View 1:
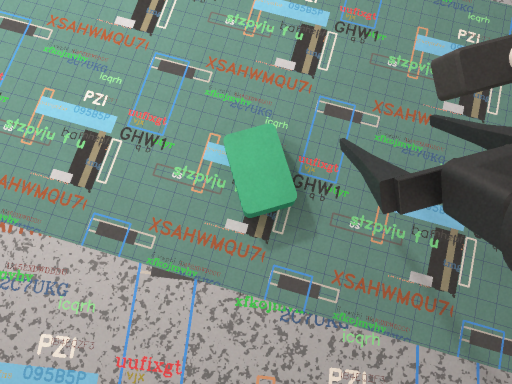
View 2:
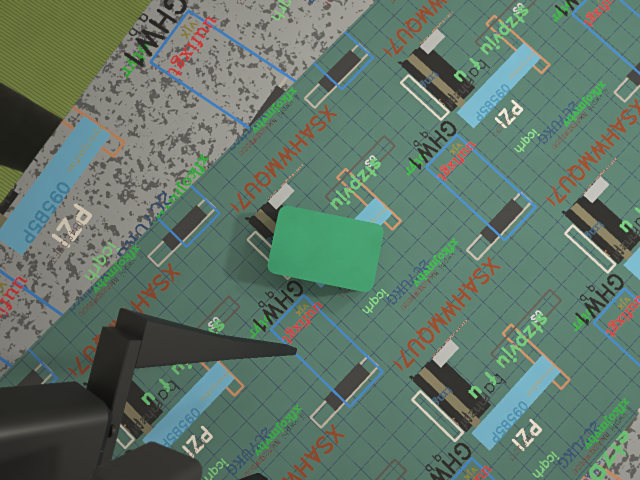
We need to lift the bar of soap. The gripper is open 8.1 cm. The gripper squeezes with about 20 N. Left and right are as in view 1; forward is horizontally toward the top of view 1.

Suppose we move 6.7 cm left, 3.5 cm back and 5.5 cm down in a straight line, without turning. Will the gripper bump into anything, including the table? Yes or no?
Yes
